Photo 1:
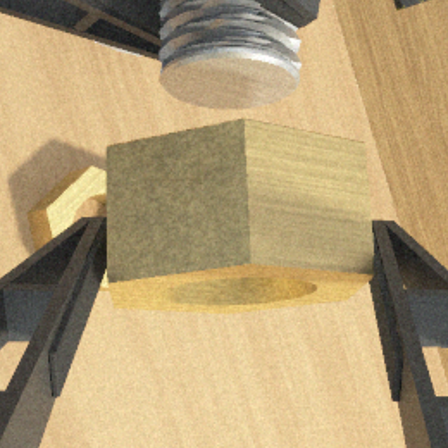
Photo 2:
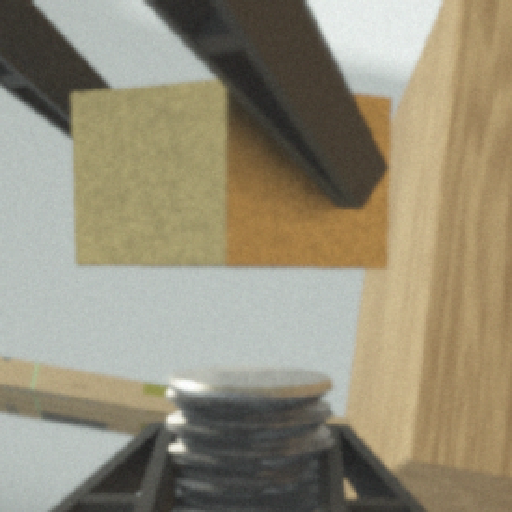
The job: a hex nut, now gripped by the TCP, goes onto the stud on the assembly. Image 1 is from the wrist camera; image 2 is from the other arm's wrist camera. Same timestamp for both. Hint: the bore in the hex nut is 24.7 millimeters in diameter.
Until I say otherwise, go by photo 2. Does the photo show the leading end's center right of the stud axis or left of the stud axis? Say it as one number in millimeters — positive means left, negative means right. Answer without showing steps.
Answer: +2
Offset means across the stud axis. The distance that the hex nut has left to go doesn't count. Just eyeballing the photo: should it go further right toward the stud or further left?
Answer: It should go further right.
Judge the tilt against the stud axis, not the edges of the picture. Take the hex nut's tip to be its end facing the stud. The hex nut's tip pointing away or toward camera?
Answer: toward
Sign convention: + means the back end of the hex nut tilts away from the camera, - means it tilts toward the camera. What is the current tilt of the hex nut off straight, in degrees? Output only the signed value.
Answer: +2.1
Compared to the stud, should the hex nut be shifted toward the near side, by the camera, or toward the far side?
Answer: Toward the far side, 1 mm.
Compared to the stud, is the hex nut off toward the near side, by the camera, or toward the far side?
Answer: Toward the near side, 1 mm.
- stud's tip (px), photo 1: [230, 85]
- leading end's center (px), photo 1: [231, 165]
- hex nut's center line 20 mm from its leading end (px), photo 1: [237, 290]
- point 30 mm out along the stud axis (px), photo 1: [231, 263]
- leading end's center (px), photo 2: [236, 267]
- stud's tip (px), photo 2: [250, 375]
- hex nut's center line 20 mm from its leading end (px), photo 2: [236, 112]
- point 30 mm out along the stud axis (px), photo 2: [252, 149]
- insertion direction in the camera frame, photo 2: [-0.02, 0.98, 0.21]
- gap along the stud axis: 15 mm
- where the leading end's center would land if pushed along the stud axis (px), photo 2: [235, 376]
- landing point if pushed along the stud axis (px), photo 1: [231, 79]
